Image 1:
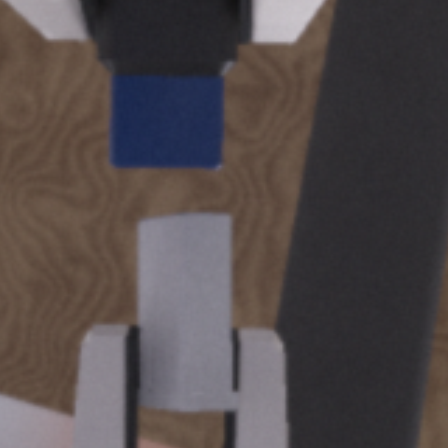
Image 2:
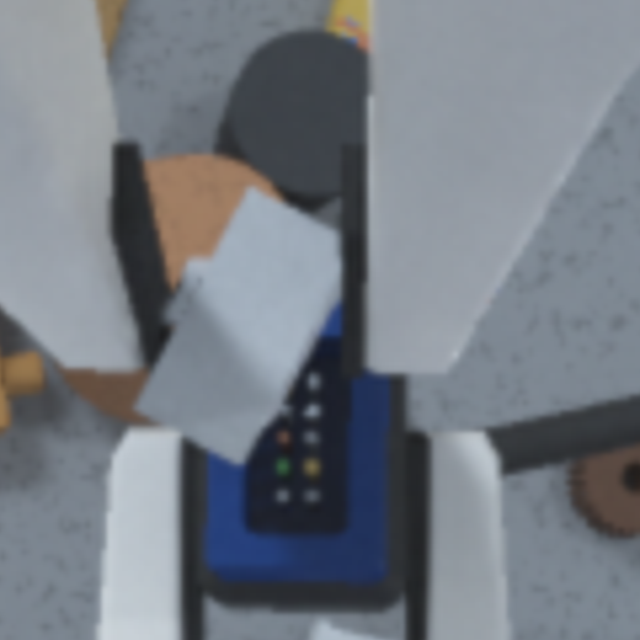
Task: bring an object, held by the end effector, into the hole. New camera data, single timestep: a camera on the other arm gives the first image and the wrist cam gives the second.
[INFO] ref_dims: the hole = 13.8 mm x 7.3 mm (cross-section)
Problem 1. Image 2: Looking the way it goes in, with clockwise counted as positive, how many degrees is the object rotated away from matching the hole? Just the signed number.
+27
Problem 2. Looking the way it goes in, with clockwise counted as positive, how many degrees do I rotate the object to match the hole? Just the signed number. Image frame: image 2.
-27
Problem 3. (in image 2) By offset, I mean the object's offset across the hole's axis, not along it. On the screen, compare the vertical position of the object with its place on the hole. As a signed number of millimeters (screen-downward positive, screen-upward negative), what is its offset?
-7.0 mm
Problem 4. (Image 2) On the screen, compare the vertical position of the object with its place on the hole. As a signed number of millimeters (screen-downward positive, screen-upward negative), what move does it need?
+7.0 mm
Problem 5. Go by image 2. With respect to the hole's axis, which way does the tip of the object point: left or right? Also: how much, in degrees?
Right, 1°
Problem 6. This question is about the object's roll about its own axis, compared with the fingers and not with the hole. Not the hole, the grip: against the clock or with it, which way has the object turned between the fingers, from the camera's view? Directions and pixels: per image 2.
with
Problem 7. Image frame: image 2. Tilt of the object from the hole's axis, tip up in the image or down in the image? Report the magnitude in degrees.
Up, 11°
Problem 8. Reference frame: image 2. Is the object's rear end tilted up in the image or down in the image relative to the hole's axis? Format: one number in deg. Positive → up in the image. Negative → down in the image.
-11
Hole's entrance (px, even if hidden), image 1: (169, 161)
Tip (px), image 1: (183, 217)
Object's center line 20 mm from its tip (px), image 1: (184, 386)
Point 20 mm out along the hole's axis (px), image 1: (167, 334)
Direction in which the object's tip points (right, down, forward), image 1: [-0.01, -0.99, 0.15]
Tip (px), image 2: (272, 316)
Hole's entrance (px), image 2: (297, 435)
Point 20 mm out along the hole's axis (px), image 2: (285, 395)
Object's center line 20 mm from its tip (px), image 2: (247, 325)
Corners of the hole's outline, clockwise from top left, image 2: (246, 336), (351, 336), (349, 535), (243, 534)
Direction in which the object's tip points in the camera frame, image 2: [0.06, -0.09, 0.99]
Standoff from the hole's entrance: 7.2 mm
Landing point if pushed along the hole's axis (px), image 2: (277, 334)
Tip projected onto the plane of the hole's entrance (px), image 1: (184, 157)
